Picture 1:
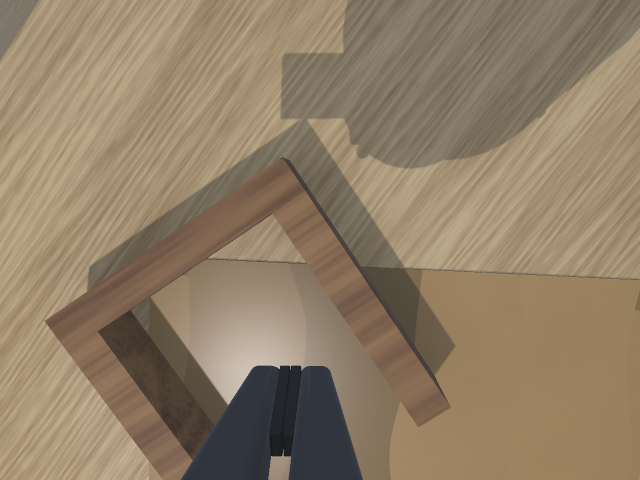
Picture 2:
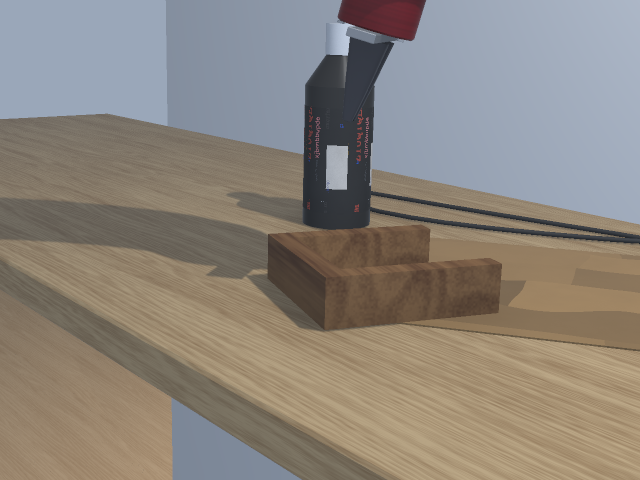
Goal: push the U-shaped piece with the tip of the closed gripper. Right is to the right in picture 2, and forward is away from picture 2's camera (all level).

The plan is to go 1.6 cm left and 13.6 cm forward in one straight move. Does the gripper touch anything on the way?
No
